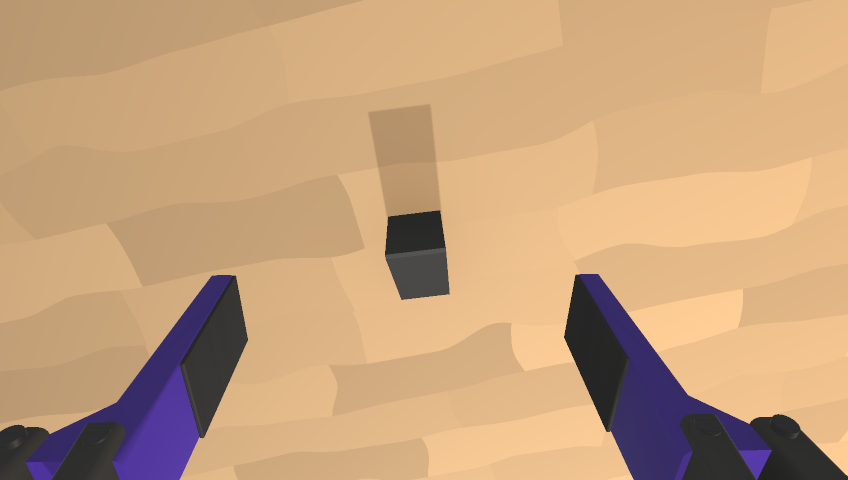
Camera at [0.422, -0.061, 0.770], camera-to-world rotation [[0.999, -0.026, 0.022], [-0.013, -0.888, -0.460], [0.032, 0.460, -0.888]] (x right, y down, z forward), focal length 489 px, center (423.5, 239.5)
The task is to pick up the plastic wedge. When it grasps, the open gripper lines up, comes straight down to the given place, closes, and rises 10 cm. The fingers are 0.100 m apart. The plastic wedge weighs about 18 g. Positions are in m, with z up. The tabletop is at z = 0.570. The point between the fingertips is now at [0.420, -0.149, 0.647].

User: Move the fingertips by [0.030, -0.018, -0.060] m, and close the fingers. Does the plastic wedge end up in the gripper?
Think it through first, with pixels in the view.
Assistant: Open fingertips: [361, 259] and [590, 259]
Their height above the table: 0.016 m
Way in: clear.
The fingers overlap it by 0.019 m from their tips.
Width at the pads: 0.023 m
Once gripped, the pads press on it head-on.
Weight: about 18 g
Center of mass: [418, 256], 0.003 m horizontally from the middle of where it's gripped
The pads can hold that.
Answer: Yes

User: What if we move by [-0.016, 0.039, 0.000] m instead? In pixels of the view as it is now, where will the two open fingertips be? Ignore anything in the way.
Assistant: [154, 190] and [527, 191]

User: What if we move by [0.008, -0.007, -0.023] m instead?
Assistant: [289, 284] and [570, 283]
